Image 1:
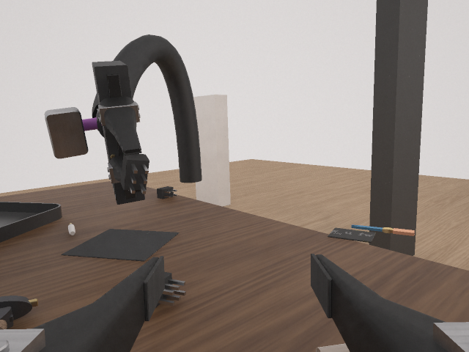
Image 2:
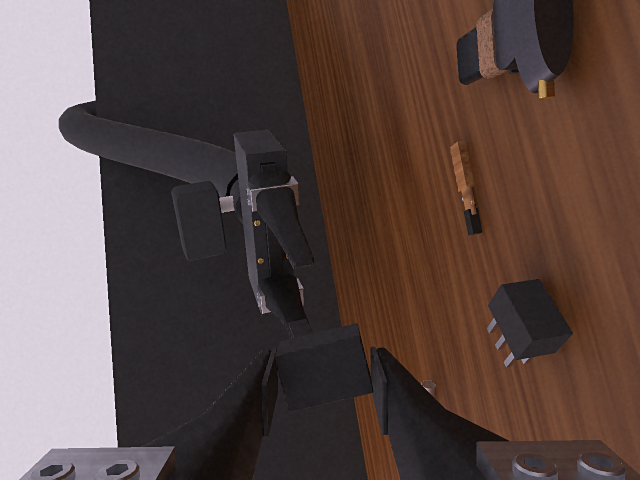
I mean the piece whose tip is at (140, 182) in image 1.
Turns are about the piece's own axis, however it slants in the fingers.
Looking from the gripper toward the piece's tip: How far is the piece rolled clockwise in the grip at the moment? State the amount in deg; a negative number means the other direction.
-13.2

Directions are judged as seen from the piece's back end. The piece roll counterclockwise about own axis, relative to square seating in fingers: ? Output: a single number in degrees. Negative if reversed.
13.2

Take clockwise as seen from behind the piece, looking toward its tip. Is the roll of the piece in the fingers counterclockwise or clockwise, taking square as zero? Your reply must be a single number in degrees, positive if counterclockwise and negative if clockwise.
13.2
